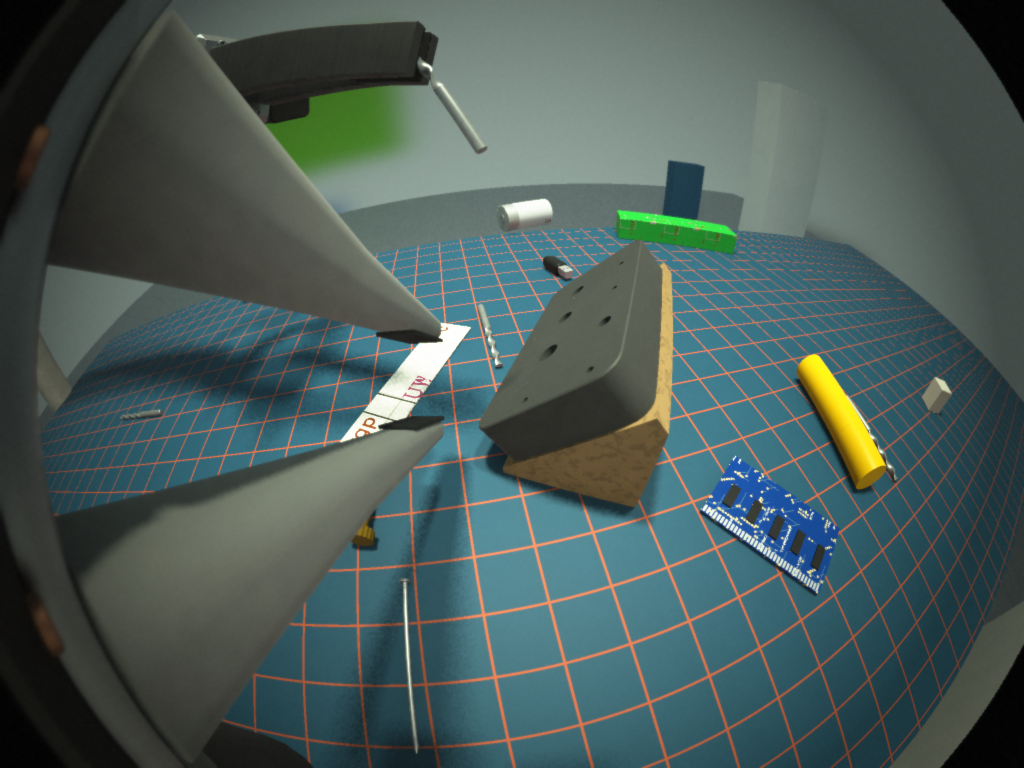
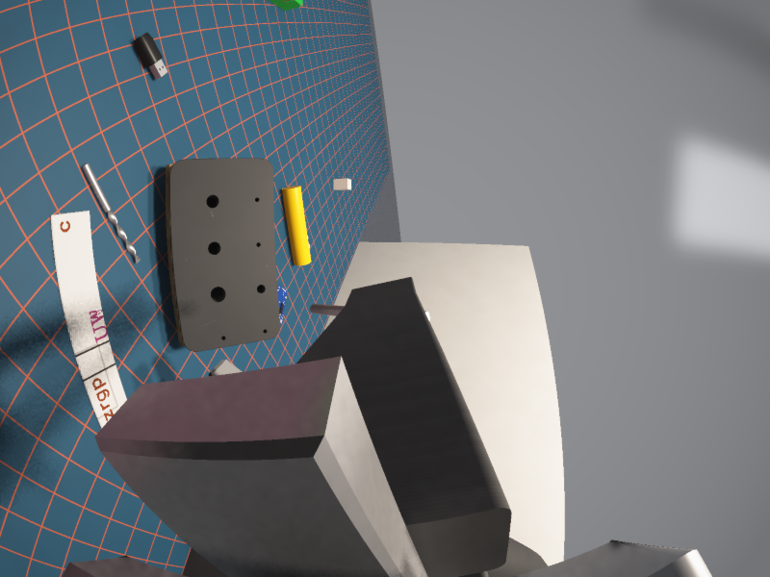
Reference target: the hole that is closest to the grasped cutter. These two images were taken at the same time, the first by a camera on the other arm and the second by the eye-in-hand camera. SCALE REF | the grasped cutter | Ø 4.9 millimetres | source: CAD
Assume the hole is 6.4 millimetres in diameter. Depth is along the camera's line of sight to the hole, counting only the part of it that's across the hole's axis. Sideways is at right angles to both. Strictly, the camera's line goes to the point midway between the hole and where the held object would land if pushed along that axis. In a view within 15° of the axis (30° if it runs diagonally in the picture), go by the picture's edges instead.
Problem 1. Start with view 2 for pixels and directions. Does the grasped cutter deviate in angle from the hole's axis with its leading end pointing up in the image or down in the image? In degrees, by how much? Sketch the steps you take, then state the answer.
Leading end at (313, 308)
20 mm back along its center line: (336, 310)
If it were straight, that would be at (330, 318)
The difference has a component of 9.1 px up in the image
At about 2.2 px/mm, that's 9.1 / 2.2 = 4.1 mm
Its tail end leans asin(4.1 / 20) = 12° that way, so its leading end points down in the image
=> 12° down

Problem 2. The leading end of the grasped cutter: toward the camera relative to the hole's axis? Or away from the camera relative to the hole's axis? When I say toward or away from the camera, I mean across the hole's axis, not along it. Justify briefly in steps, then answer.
View 2: leading end at (313, 308), hole at (261, 289)
View 1: leading end at (482, 151), hole at (604, 321)
Let g be the gap along the axis, d the offset away from view 2's camera, and s the offset downward in view 2
s ≈ -6.4 mm
In view 2 it looks 27.4 mm out along the axis: 0.29 g + 0.96 d + 0.04 s = 27.4
In view 1 it looks 75.1 mm out along the axis: 0.94 g - 0.3 d - 0.15 s = 75.1
Solving: g = 80.3 mm, d = 4.5 mm
=> Away

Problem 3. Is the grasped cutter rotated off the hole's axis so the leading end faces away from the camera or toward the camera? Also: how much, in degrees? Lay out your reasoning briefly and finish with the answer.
Leading end at (313, 308)
20 mm back along its center line: (336, 310)
If it were straight, that would be at (330, 318)
The difference has a component of 1.5 px away from the camera
At about 1.92 px/mm, that's 1.5 / 1.92 = 0.8 mm
Its tail end leans asin(0.8 / 20) = 2° that way, so its leading end points toward the camera
=> 2° toward
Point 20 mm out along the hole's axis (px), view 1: (573, 282)
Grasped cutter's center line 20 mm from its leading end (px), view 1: (455, 111)
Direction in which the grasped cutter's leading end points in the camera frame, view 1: [0.50, 0.82, 0.29]
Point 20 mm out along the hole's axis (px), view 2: (268, 293)
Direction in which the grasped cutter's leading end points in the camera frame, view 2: [-0.69, 0.00, 0.73]
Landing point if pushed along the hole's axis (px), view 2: (271, 284)
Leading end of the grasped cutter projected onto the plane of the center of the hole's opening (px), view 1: (621, 310)

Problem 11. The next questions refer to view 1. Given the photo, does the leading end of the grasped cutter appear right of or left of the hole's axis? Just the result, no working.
Right
